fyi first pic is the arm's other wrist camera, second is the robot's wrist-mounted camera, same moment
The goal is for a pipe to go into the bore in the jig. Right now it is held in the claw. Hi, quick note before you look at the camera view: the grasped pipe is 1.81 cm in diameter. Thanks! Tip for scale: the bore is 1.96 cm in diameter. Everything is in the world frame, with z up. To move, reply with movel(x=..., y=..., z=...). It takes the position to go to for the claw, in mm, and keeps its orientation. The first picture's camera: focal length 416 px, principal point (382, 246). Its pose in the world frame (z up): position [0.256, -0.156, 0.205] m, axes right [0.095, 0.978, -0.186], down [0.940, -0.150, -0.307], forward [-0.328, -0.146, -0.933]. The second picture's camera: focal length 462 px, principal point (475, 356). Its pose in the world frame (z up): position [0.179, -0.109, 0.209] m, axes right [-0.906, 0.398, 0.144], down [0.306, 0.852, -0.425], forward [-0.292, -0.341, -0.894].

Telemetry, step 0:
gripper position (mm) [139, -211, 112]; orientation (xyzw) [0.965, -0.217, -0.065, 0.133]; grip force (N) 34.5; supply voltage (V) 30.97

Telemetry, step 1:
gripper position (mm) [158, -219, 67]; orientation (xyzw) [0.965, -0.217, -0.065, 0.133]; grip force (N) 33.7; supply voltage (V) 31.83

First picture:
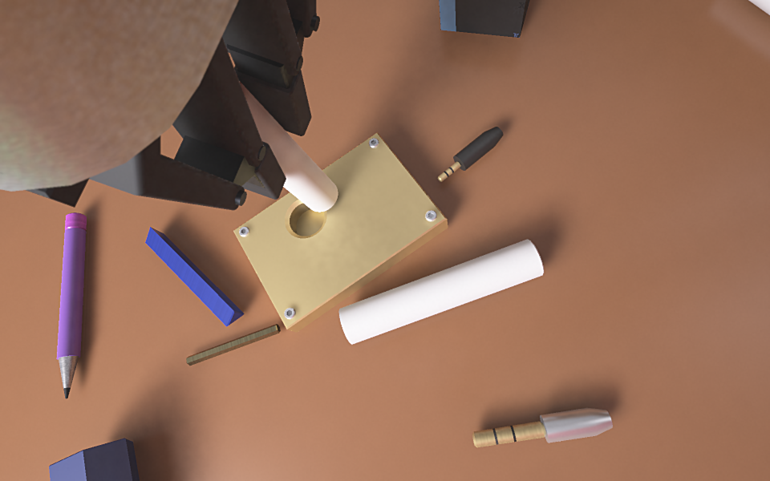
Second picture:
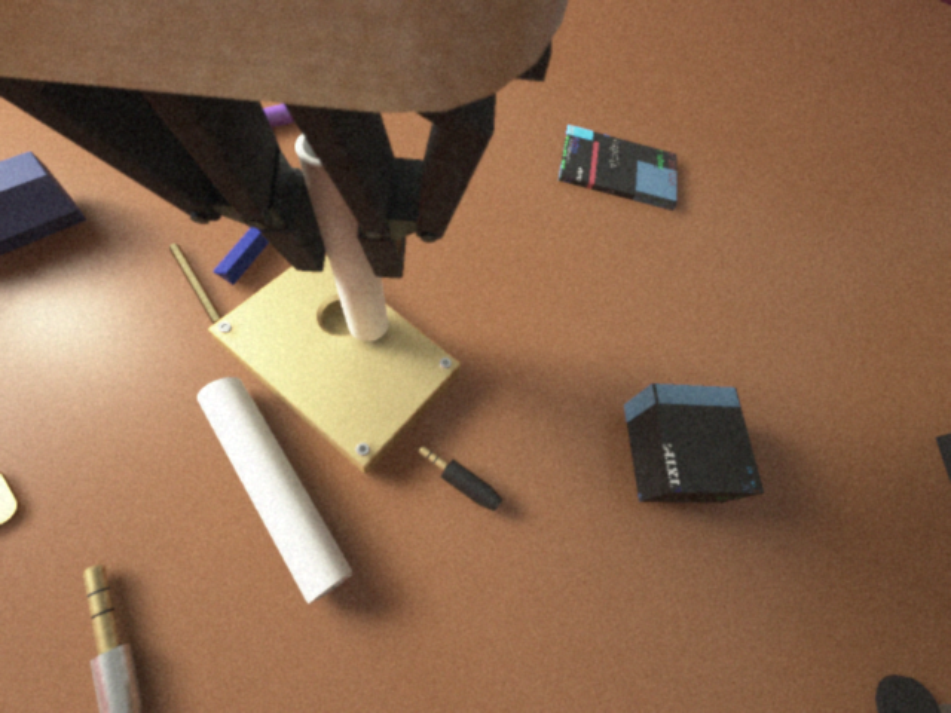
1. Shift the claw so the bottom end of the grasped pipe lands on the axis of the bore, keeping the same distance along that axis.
movel(x=168, y=-229, z=67)
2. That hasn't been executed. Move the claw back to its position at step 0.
movel(x=139, y=-211, z=112)
